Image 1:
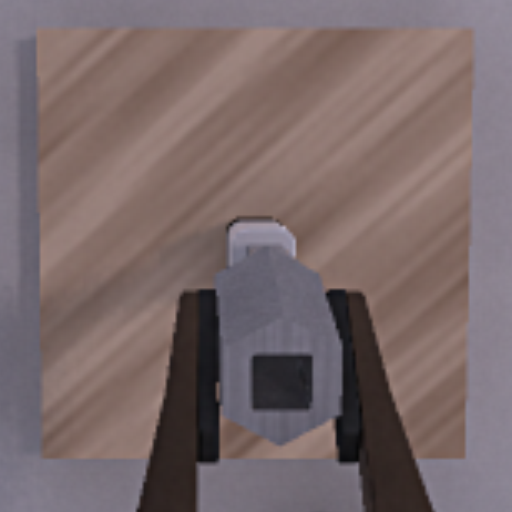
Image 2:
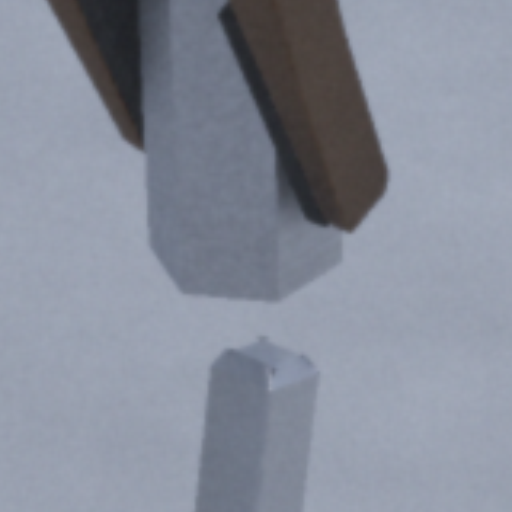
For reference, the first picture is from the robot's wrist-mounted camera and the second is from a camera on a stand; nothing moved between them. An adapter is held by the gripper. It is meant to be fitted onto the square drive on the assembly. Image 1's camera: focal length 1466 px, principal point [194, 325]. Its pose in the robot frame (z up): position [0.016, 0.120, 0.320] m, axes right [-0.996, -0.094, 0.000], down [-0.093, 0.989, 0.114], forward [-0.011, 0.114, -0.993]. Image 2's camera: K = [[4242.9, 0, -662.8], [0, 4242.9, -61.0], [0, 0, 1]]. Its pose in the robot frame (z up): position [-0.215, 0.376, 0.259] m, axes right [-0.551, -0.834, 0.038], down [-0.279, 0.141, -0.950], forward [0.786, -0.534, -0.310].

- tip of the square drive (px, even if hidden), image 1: [287, 296]
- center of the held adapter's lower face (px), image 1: [266, 301]
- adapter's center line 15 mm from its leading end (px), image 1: [273, 340]
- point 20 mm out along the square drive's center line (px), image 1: [297, 312]
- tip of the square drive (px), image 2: [266, 352]
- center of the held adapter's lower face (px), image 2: [245, 257]
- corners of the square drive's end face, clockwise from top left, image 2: [220, 348], [262, 334], [313, 356], [271, 370]
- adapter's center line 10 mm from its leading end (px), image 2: [241, 148]
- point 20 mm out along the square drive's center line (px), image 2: [293, 118]
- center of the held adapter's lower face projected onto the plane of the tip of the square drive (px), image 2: [235, 339]
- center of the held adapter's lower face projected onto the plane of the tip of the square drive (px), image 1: [263, 296]
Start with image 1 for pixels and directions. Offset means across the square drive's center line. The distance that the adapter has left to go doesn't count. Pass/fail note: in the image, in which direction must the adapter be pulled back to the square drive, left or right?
Right
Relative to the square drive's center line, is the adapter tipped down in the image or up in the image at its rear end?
down
